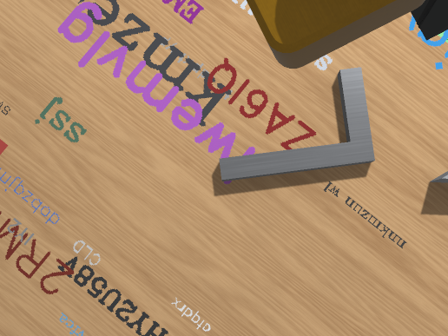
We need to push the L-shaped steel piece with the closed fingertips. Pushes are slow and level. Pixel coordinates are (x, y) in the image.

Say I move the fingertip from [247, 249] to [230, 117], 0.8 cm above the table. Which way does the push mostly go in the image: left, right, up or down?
up

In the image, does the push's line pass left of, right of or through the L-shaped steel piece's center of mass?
Left of it

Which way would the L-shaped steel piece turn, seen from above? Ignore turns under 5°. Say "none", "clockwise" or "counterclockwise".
clockwise
